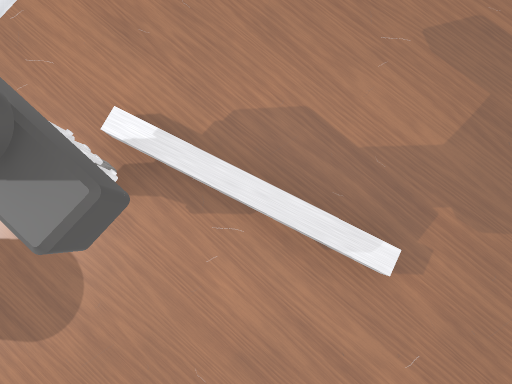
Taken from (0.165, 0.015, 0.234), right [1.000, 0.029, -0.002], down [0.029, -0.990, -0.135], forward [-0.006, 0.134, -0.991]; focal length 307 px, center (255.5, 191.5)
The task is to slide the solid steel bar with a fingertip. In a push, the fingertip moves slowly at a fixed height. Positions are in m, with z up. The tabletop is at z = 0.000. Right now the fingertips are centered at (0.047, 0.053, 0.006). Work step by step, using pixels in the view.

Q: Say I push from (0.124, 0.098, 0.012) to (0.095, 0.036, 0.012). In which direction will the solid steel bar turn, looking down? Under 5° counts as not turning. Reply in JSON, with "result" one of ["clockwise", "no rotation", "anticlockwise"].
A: Center of mass: (247, 189)
Path: (205, 120) to (160, 201)
Looking along the push, its line passes 0.052 m right of the center of mass.
Pushing on the right turns it counterclockwise.
Answer: {"result": "anticlockwise"}
